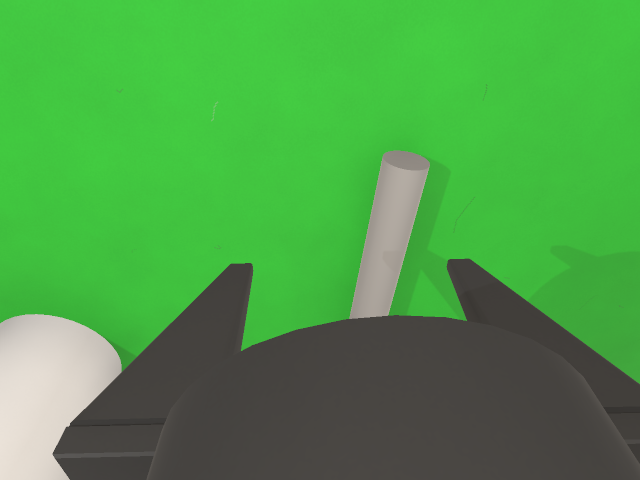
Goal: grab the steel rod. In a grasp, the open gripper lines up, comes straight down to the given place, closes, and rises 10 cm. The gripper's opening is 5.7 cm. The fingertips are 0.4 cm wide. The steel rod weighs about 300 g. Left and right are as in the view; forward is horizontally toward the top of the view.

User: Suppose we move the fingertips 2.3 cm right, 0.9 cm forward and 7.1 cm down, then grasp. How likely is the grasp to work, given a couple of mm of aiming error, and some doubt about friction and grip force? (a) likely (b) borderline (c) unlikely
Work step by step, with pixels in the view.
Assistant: Open fingertips: [325, 144] and [460, 141]
Their height above the table: 0.6 cm
Way in: clear.
Between the pads: nothing. They close 0.3 cm to the side of it.
Answer: c
